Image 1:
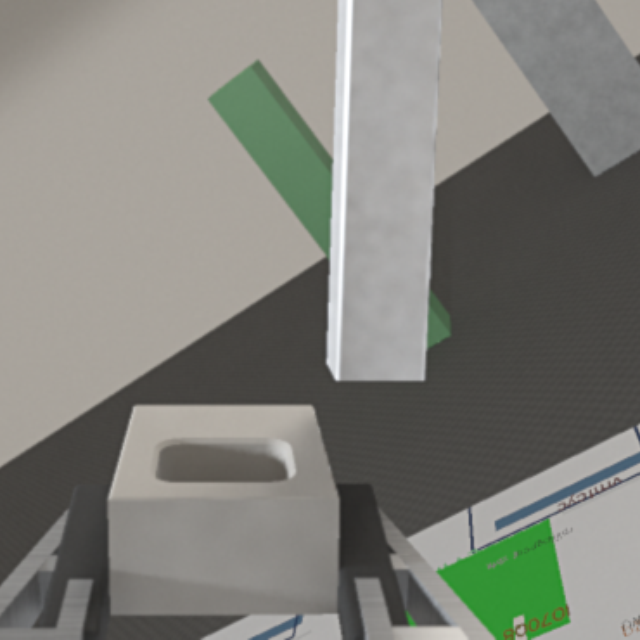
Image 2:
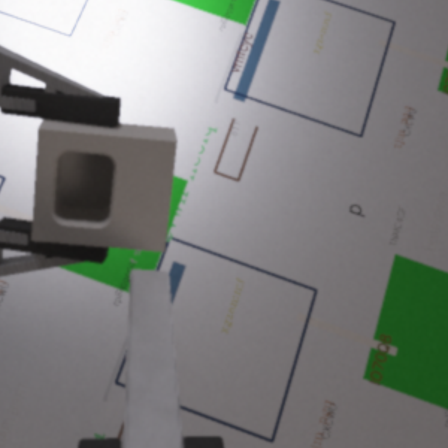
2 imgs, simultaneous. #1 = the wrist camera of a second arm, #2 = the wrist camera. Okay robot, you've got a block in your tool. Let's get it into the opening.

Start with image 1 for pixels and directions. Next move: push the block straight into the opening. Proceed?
Not yet. Roll the block 2 deg clockwise, as seen from its rear end. Shift the block 23.7 mm to the left and 21.8 mm nearer to the camera. Then push it straight in.
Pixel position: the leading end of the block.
[374, 371]
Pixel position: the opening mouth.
[223, 458]
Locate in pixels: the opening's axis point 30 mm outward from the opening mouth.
[222, 260]
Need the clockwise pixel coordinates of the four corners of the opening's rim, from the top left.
[160, 439], [285, 439], [292, 480], [153, 480]
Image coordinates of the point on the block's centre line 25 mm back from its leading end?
[380, 225]
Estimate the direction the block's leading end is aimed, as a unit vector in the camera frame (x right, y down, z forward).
[-0.01, 0.99, 0.15]
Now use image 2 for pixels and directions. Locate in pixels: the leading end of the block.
[148, 296]
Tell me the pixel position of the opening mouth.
[83, 189]
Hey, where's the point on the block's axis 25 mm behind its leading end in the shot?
[149, 340]
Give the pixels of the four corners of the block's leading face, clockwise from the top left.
[130, 269], [169, 271], [165, 322], [127, 320]
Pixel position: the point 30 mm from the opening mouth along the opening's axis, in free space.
[75, 225]
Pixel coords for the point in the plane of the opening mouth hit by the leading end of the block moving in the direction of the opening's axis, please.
[147, 285]
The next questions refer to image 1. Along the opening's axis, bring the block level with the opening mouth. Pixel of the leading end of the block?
[373, 412]
